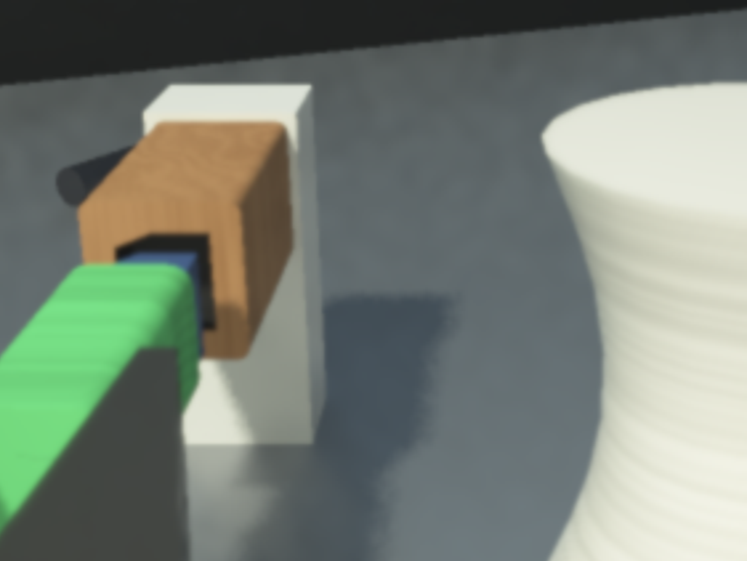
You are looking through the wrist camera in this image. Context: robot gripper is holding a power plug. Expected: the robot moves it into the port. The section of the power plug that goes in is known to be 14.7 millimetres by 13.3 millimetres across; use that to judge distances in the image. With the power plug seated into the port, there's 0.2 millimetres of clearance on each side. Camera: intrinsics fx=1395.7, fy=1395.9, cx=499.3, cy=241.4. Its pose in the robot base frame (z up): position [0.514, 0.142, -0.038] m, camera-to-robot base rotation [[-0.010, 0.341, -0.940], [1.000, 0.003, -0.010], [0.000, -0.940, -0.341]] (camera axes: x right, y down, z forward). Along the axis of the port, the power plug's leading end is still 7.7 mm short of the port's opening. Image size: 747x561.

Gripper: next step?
It's lined up and straight, so guide it straight in.
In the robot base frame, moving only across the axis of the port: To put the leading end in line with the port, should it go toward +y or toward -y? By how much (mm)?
0.0 mm
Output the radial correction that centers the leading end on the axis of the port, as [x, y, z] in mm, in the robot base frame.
[0.0, 0.0, 0.1]
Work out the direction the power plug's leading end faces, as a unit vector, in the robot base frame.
[-1.00, 0.00, 0.00]
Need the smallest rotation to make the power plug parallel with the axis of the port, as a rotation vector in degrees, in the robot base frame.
[0, 0, 0]
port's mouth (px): [165, 282]
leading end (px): [152, 303]
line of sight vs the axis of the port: 26°
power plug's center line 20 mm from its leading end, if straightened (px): [112, 366]
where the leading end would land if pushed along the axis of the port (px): [165, 283]
